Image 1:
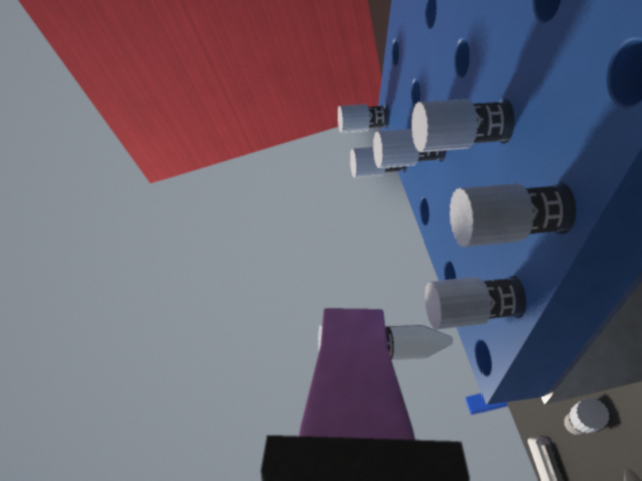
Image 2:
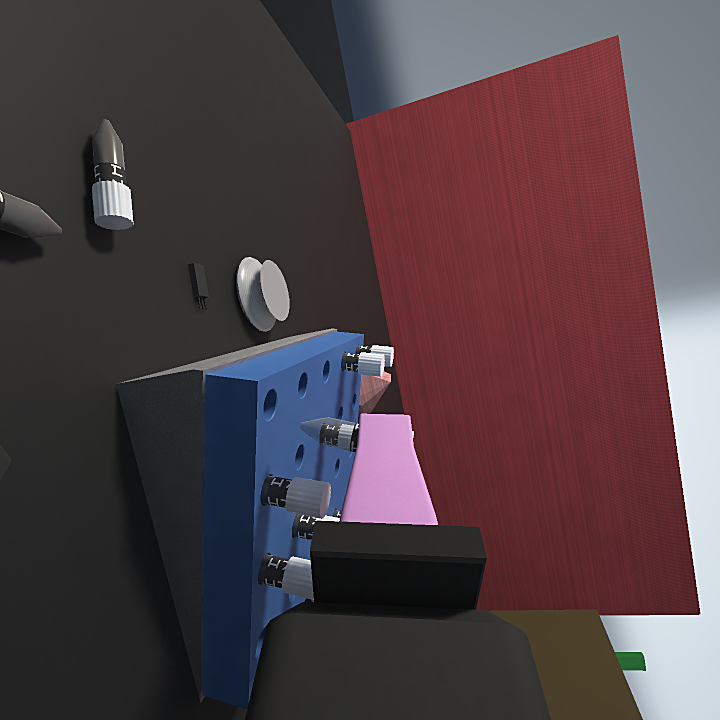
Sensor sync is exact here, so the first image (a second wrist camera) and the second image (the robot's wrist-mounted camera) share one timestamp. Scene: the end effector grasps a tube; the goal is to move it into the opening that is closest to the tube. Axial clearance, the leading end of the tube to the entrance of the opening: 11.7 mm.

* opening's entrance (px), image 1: [483, 357]
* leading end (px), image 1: [451, 340]
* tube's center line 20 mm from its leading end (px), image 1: [393, 342]
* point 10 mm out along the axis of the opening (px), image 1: [455, 360]
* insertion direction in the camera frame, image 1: [0.99, -0.09, 0.12]
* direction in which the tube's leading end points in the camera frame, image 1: [0.99, -0.01, 0.15]
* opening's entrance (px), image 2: [270, 404]
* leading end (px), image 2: [301, 425]
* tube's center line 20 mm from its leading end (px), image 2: [349, 436]
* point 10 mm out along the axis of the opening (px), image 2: [294, 408]
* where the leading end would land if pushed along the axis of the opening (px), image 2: [273, 421]
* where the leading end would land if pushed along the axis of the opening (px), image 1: [485, 336]

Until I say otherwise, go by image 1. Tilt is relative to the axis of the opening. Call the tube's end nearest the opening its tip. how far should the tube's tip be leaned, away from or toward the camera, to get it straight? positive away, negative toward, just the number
-3°

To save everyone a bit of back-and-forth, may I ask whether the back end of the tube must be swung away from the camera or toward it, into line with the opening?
Away

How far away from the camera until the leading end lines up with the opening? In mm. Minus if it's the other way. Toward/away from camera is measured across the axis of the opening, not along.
5.4

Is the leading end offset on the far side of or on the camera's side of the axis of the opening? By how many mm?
camera's side, 5.4 mm

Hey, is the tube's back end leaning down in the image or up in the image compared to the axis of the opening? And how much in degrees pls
up, 4°
